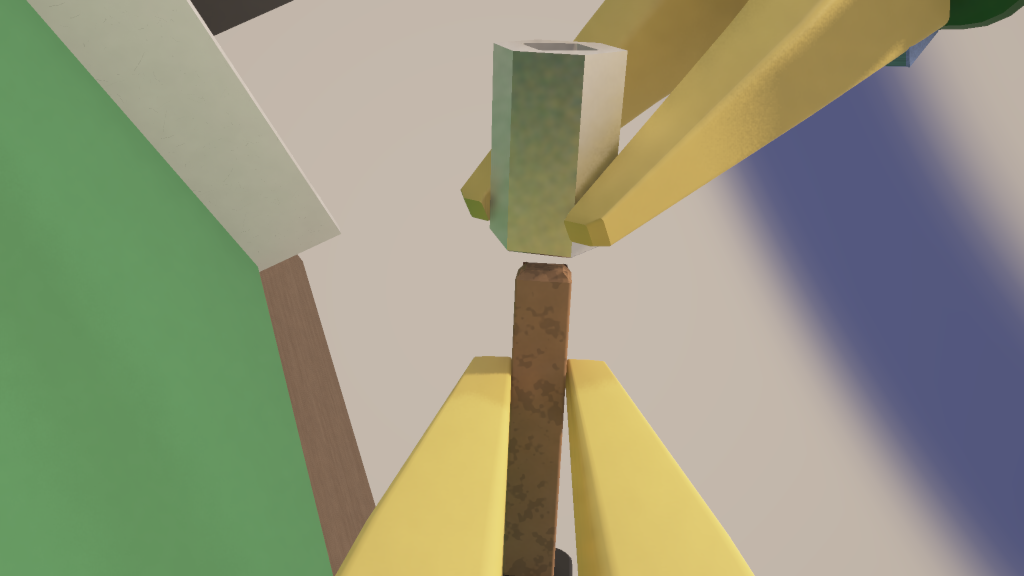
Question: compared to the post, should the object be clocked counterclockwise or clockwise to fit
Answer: clockwise
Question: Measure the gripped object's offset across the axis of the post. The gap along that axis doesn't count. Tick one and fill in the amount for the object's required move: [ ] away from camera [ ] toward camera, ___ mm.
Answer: Toward camera, 4 mm
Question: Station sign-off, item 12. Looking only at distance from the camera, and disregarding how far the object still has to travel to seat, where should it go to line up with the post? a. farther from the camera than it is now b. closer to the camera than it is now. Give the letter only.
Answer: b
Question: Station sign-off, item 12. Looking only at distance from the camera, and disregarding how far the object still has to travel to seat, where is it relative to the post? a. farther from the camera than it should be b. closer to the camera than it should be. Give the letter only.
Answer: a
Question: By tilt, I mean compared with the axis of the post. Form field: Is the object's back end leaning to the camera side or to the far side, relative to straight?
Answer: The back end leans 11° to the camera side.
